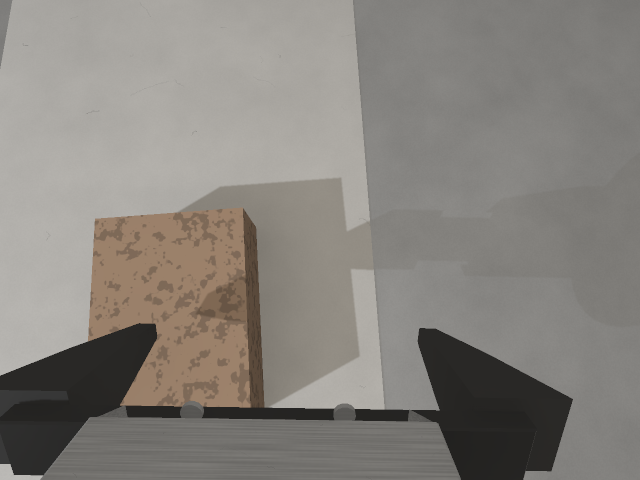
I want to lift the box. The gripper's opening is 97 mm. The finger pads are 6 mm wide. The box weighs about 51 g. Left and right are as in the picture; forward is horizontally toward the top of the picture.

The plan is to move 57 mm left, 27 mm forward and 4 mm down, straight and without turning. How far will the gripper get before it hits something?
All the way

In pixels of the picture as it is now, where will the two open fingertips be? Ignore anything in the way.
[22, 260] and [268, 264]

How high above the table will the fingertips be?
44 mm
